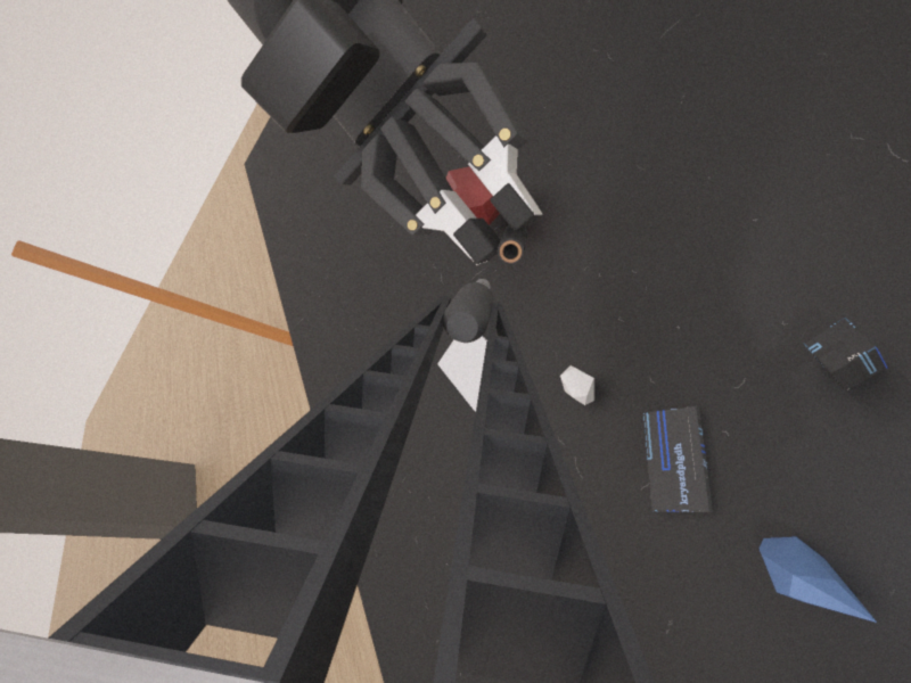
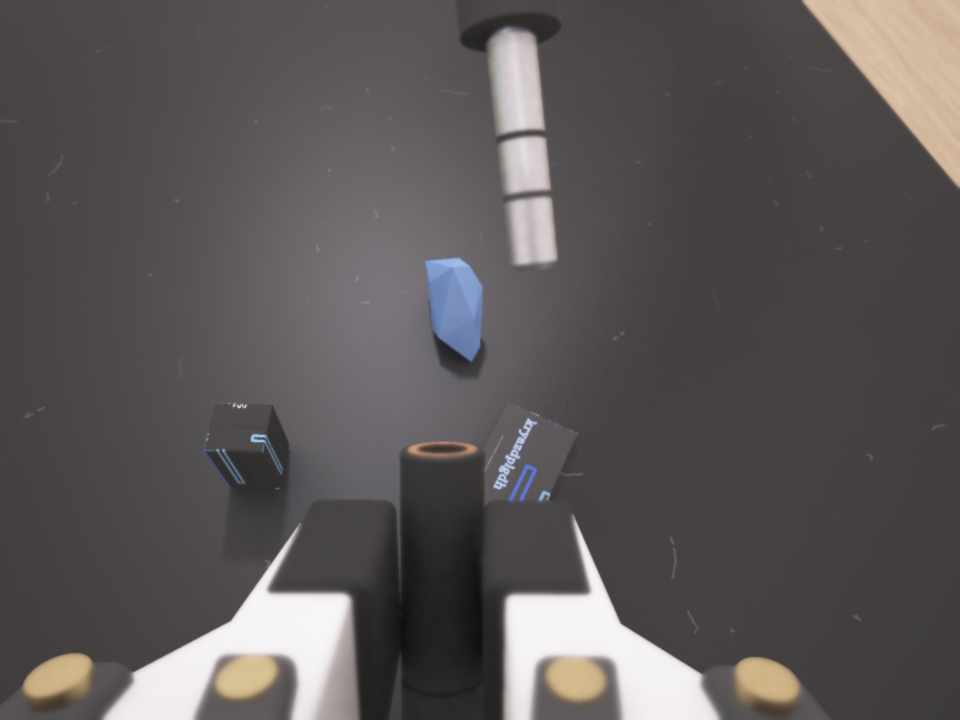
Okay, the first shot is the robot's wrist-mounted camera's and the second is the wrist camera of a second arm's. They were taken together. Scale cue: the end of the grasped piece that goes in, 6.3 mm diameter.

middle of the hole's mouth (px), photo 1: (510, 251)
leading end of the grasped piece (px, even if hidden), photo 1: (482, 286)
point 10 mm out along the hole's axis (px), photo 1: (508, 257)
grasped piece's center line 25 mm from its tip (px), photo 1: (476, 298)
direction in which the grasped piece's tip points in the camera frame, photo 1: [0.13, -0.27, 0.95]
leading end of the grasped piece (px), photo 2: (534, 270)
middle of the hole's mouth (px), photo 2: (442, 449)
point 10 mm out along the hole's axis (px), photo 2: (442, 375)
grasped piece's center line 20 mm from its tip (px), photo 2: (518, 115)
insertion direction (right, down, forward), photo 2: [0.00, 1.00, 0.06]
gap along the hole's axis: 24 mm
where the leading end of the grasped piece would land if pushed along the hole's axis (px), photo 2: (533, 449)
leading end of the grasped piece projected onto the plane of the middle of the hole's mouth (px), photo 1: (489, 270)
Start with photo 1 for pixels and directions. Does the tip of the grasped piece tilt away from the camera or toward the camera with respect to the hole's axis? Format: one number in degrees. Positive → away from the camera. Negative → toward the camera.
8
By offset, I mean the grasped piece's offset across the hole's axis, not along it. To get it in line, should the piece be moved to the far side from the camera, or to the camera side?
To the camera side, 11 mm.
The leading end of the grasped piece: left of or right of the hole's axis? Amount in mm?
6 mm left
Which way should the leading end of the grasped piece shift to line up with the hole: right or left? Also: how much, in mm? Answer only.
6 mm right
